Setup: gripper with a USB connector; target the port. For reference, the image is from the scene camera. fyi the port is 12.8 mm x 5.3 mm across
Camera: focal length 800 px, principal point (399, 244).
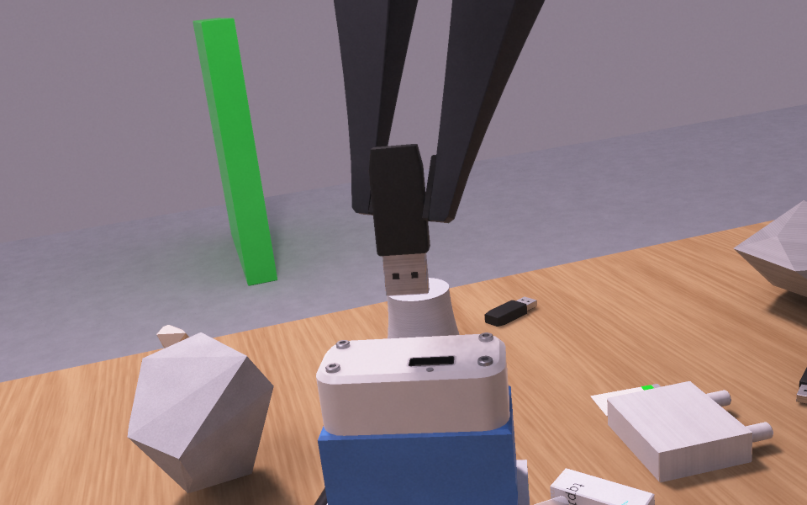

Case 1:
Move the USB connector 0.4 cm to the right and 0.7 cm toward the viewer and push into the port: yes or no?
No. Swing the USB connector's back end 6° toward the viewer, pivoting on its lower end. Then make that move, and push it straight in.
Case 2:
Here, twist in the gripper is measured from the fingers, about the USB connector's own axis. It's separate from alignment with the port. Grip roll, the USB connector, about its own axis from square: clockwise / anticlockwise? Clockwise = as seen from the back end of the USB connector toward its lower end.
anticlockwise
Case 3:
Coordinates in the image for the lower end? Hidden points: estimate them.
(407, 293)
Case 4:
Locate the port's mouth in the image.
(431, 361)
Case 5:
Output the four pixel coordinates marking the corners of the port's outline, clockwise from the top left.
(410, 358), (454, 356), (453, 364), (408, 366)
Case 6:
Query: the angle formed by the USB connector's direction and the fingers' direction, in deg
20
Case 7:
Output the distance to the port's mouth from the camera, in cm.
22.8 cm
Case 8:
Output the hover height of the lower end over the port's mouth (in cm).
1.8
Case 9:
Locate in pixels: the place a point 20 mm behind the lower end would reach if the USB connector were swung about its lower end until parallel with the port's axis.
(400, 225)
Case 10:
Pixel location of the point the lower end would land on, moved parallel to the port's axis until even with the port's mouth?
(414, 352)
